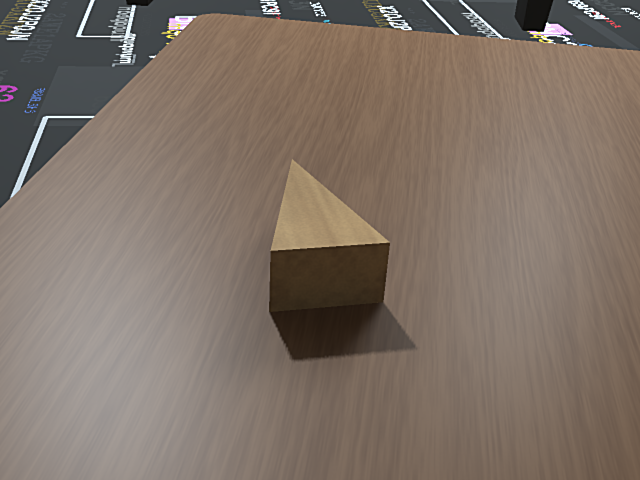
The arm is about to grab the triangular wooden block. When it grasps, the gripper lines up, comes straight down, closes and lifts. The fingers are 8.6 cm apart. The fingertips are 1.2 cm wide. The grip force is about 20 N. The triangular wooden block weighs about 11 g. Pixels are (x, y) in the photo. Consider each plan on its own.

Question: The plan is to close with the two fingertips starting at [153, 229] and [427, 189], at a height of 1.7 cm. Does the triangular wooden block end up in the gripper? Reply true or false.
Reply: true

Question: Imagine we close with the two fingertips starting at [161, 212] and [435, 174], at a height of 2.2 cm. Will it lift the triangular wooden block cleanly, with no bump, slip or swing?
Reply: No

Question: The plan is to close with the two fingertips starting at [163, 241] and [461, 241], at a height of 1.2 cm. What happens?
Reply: It's held firmly, and lifts cleanly.

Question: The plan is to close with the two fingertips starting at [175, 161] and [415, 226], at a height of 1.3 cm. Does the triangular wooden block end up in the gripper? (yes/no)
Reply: yes

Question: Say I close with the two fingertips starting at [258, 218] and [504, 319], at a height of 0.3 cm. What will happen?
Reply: It's held firmly, and lifts cleanly.

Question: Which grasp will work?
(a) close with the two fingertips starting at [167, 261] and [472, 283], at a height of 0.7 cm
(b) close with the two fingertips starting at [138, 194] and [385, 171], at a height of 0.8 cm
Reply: (a)
